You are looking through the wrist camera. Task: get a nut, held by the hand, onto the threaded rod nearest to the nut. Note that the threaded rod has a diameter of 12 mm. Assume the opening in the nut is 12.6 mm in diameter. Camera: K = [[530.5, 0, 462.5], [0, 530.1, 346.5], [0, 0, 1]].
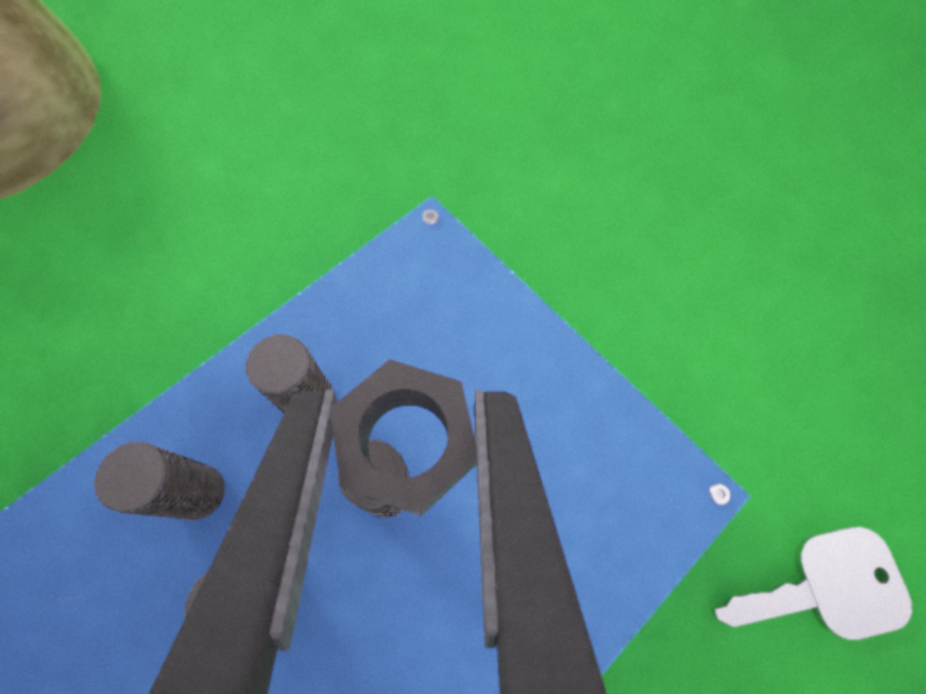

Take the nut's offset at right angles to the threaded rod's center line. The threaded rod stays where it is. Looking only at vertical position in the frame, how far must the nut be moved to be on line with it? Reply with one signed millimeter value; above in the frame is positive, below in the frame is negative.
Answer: -3 mm
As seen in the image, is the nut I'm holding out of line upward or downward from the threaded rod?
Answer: upward
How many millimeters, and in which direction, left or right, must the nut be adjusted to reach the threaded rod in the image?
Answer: 7 mm, left
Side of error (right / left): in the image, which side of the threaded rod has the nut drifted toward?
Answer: Right
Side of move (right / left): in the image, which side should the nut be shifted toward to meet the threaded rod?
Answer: Left
